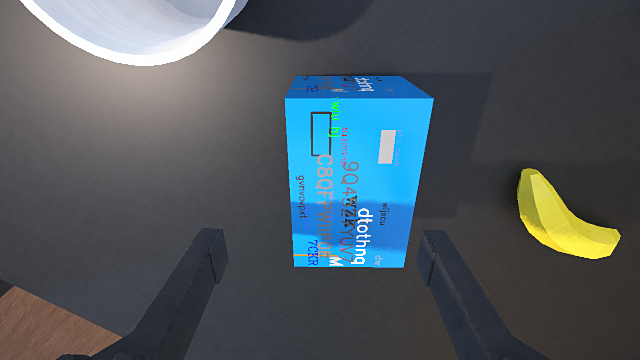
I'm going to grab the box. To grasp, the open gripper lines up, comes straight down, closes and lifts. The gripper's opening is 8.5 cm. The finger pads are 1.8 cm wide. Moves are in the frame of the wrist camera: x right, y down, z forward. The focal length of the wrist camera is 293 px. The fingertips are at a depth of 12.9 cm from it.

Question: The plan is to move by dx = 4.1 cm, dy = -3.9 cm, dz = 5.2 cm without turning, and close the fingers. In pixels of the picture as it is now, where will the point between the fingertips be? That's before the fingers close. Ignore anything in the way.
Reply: [387, 164]

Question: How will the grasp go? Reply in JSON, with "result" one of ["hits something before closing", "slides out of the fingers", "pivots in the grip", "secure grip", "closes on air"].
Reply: {"result": "hits something before closing"}
